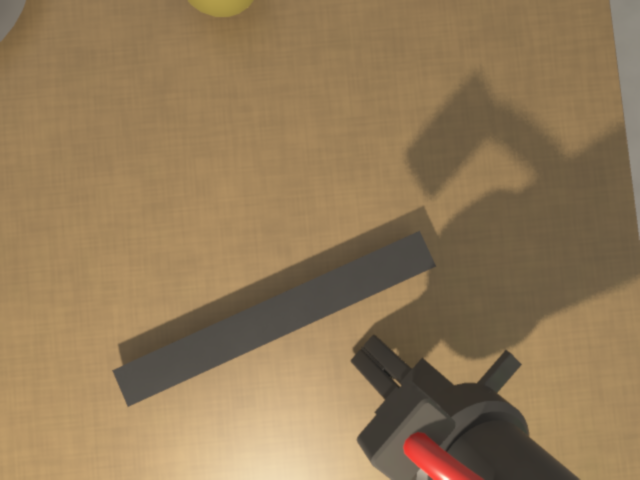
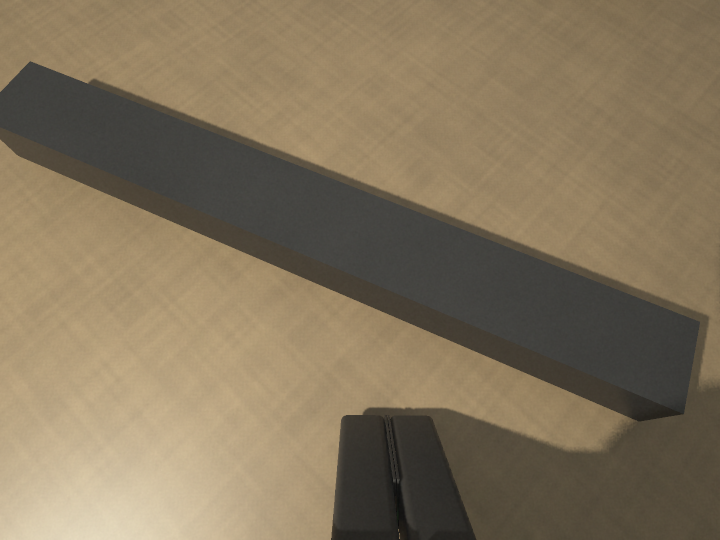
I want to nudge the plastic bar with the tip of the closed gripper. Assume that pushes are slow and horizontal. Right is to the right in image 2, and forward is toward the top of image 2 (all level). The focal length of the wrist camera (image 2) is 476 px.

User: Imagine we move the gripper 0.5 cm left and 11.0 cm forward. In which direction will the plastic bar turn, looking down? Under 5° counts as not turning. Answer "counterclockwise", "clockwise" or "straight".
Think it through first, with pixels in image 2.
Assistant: The push goes from (386, 436) to (369, 154).
In image 2, it goes mostly up.
The center of mass is at (310, 226). Projected to the push's height, it's at (311, 232).
The push's line passes right of the center of mass.
Pushing up, right of the center of mass, turns it counterclockwise.
Answer: counterclockwise
